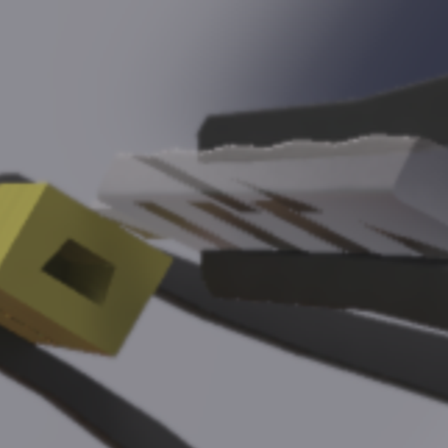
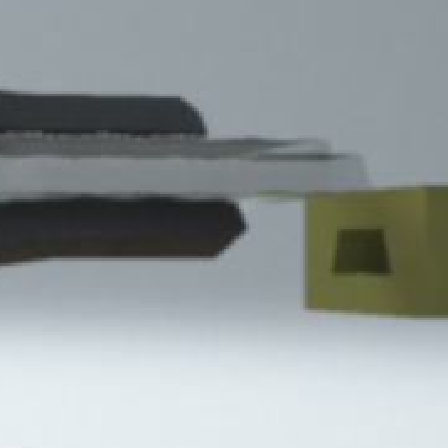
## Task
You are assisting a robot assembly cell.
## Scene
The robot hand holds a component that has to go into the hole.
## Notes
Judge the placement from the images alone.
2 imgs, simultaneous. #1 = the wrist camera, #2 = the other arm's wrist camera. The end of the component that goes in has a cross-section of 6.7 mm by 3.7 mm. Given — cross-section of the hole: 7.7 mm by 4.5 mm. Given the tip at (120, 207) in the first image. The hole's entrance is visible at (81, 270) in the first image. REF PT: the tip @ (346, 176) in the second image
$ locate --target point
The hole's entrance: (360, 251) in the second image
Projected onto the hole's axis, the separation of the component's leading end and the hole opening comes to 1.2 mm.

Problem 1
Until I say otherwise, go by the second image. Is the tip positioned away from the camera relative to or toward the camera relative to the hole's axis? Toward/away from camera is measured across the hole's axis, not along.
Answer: away
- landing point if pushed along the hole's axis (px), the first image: (113, 207)
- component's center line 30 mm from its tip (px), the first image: (370, 207)
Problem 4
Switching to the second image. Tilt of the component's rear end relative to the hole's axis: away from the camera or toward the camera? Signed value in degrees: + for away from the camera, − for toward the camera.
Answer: 0
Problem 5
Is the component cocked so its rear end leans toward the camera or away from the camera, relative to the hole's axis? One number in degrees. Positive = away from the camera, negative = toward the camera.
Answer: 0
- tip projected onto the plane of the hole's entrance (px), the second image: (357, 176)
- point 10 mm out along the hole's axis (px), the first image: (147, 275)
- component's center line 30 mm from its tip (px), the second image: (57, 173)
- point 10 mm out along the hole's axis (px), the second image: (266, 251)
